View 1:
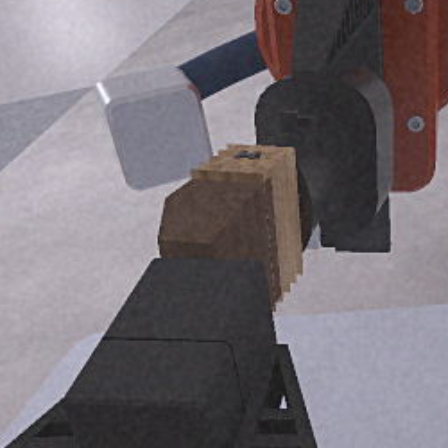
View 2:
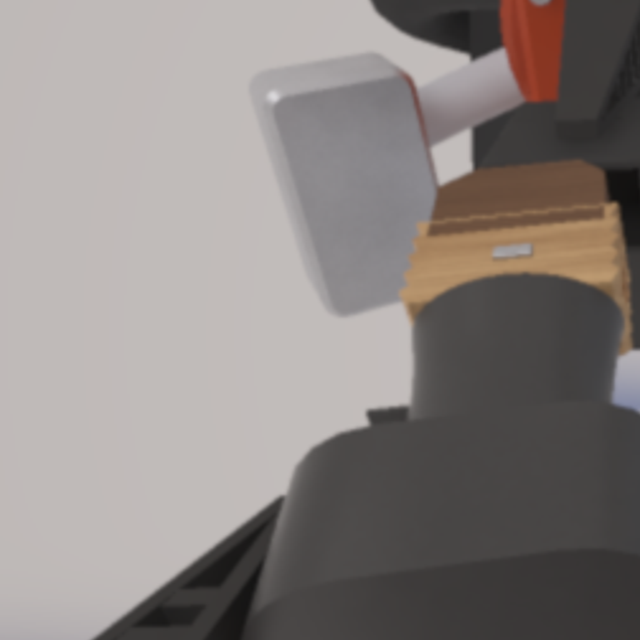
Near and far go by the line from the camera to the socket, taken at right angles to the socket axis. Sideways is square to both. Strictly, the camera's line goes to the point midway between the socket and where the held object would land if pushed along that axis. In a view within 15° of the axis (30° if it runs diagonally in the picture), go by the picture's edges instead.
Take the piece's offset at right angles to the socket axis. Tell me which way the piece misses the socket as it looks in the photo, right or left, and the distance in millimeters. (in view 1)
Left, 6.2 millimeters
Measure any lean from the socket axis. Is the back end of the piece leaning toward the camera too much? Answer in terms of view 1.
No
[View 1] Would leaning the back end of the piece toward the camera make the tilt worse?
No
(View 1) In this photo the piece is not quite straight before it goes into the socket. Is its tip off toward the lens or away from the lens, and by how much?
Toward the lens, 3.5°
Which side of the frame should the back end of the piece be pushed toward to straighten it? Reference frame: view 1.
Left
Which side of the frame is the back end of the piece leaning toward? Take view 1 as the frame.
Right
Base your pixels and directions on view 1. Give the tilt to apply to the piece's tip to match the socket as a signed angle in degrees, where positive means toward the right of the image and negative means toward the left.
+10.5°
